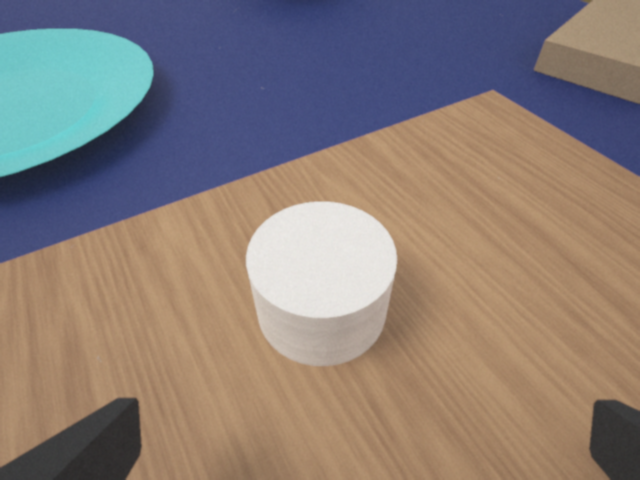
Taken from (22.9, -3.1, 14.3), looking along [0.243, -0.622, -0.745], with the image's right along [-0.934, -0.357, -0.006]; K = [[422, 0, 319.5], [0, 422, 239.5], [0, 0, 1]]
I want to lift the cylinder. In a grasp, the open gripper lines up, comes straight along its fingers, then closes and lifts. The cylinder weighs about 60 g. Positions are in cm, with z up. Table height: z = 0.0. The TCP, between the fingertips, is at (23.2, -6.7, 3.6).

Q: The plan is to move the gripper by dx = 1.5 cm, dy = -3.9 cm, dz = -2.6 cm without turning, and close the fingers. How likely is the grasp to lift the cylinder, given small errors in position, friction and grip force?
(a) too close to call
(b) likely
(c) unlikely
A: a

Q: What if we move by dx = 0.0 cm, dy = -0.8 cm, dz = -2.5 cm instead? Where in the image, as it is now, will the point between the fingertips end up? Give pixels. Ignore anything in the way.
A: (366, 426)

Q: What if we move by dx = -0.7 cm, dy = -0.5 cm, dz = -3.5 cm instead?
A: (383, 456)
